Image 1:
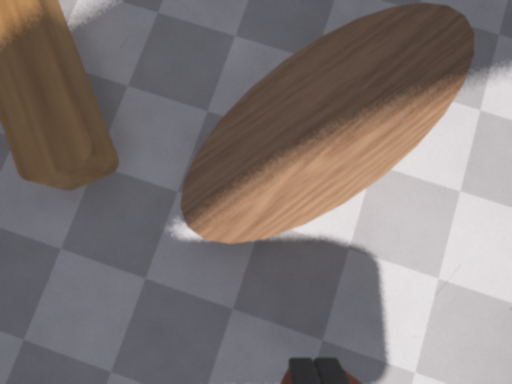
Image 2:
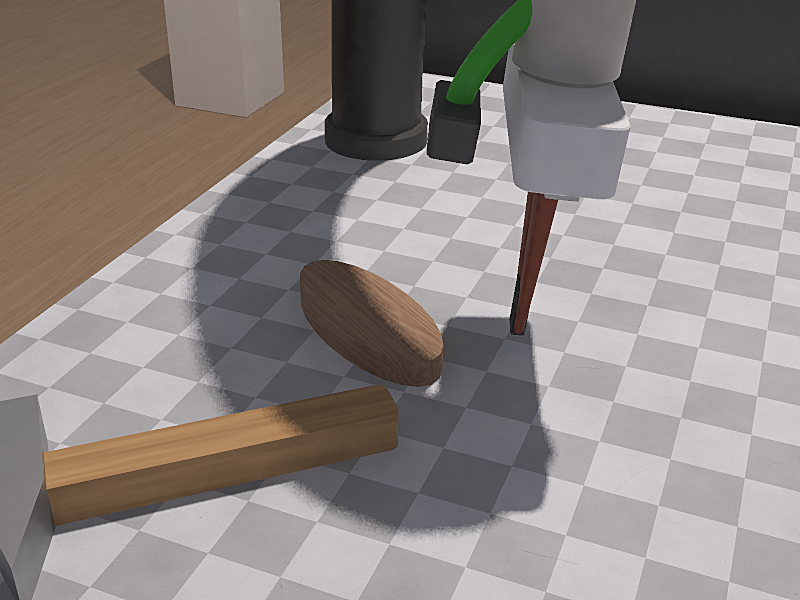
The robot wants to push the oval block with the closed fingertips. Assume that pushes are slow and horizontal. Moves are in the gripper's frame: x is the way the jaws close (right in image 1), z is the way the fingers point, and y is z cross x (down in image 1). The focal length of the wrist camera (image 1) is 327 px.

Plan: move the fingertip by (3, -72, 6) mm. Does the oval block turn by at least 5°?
Yes
